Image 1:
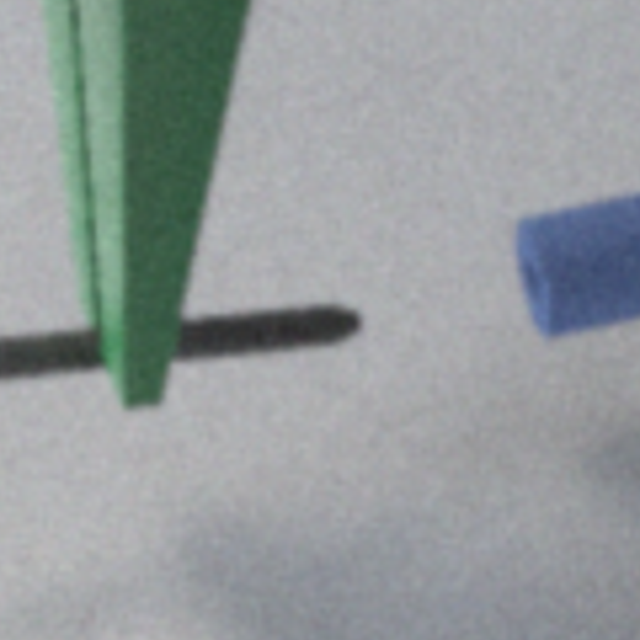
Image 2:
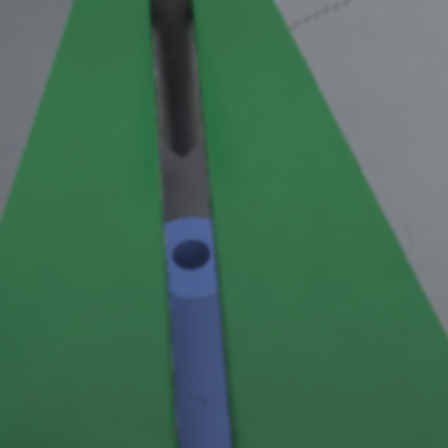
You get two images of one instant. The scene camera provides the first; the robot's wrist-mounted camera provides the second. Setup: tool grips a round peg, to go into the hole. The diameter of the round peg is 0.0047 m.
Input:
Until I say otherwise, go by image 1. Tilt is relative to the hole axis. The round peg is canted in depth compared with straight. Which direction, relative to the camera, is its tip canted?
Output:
Away from the camera
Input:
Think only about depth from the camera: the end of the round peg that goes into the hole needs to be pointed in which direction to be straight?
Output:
Toward the camera
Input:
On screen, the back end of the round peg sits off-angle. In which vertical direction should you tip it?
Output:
Down
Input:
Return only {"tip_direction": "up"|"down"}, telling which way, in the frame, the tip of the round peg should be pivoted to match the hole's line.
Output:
{"tip_direction": "up"}
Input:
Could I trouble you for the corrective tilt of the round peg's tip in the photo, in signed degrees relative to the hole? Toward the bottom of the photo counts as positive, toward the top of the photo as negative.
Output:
-6°
